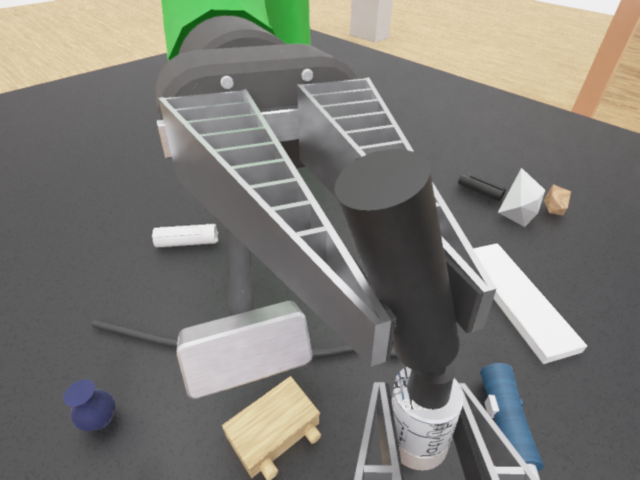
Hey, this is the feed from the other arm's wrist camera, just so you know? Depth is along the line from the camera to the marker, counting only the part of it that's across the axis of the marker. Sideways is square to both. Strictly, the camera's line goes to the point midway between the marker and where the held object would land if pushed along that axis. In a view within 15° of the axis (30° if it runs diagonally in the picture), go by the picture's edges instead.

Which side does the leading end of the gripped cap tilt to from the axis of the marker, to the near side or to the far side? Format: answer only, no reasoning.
far side
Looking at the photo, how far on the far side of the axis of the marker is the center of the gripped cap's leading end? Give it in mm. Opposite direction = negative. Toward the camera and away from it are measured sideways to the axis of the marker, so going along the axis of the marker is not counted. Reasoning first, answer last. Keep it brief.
Leading end at (426, 343), marker at (438, 348)
Gap along the axis ≈ 6.3 mm
Pushed straight on, it lands at (422, 359)
Its miss has a component of 15.1 px to the near side
Scale that way ≈ 3.03 px/mm
Offset = 15.1 / 3.03 = 5.0 mm
Final answer: -5.0
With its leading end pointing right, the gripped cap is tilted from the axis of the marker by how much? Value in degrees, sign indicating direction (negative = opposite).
14
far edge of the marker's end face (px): (439, 343)
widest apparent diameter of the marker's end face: 15 px
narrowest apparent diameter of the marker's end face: 11 px
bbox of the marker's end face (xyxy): [431, 343, 445, 354]
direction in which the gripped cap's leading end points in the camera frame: [0.30, 0.70, 0.65]
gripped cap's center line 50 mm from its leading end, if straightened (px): (468, 150)
